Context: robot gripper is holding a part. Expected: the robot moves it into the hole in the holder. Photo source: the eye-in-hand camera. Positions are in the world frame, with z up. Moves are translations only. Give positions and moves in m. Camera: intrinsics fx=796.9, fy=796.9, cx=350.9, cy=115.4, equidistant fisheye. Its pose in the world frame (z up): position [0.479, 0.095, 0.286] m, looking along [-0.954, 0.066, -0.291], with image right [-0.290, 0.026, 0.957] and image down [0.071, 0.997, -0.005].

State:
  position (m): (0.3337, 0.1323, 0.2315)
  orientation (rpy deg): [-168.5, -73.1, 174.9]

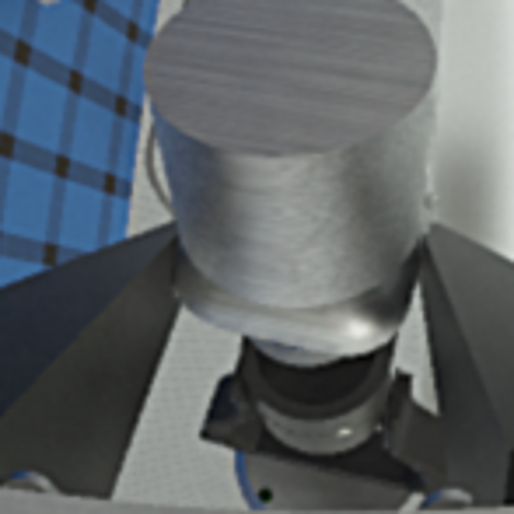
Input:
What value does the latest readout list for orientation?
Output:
[-168.5, -73.1, 174.9]
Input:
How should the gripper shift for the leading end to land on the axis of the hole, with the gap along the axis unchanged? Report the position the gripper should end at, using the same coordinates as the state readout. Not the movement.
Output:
(0.3338, 0.1324, 0.2315)
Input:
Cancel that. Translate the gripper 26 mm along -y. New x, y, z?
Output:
(0.3337, 0.1063, 0.2315)
